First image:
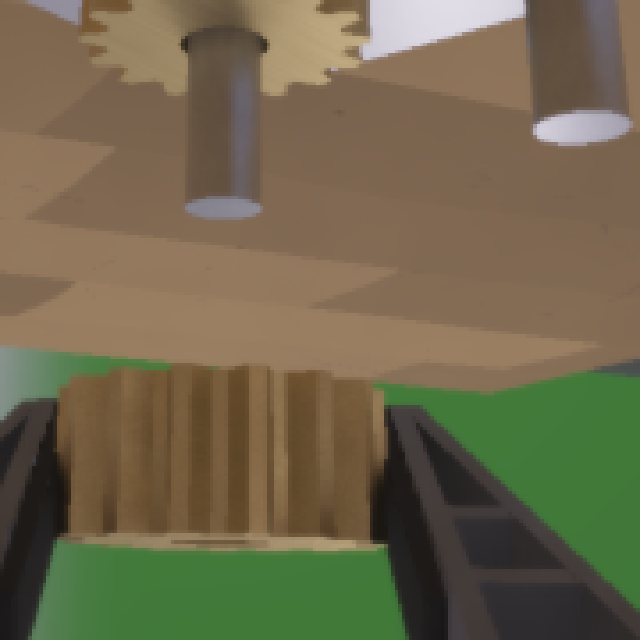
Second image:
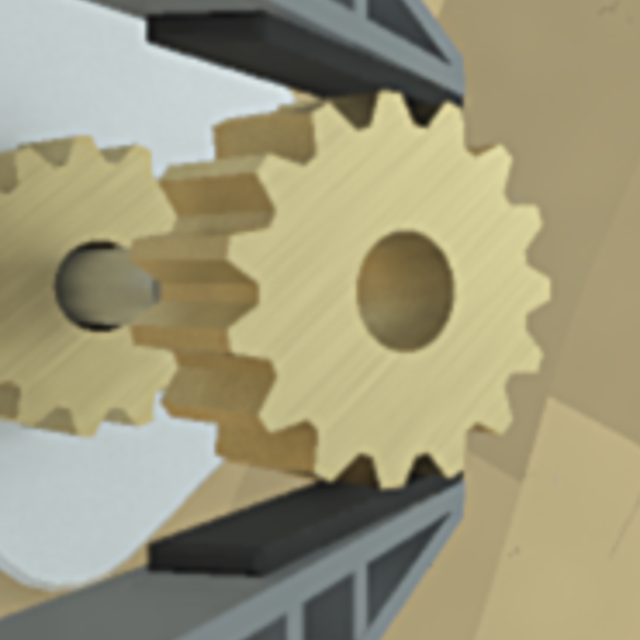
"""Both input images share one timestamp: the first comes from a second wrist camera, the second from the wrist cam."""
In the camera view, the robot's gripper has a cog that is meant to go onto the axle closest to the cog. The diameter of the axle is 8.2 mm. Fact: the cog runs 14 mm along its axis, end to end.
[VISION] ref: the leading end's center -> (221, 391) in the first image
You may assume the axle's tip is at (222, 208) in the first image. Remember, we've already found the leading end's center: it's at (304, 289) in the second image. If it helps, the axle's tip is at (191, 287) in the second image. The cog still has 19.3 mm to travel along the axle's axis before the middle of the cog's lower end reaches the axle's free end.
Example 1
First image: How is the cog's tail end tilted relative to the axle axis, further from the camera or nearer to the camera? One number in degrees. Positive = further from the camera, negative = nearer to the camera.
0
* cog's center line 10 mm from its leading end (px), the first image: (219, 494)
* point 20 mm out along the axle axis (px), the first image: (220, 398)
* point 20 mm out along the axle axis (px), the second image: (309, 289)
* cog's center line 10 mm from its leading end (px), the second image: (373, 290)
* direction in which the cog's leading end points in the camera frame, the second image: [-0.76, -0.01, 0.65]
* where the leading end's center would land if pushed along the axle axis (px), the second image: (191, 287)
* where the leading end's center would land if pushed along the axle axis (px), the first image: (222, 208)
